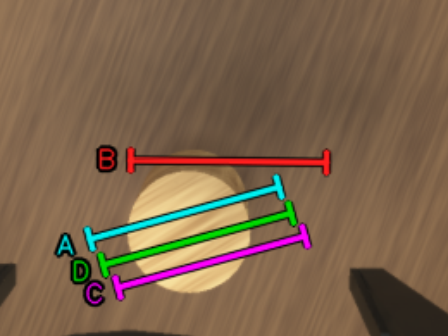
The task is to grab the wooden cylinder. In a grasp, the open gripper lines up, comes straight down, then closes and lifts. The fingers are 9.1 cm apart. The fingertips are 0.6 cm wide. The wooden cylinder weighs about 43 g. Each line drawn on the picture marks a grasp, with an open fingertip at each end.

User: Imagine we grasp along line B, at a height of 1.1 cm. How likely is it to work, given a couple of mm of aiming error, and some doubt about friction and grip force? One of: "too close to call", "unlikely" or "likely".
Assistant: unlikely
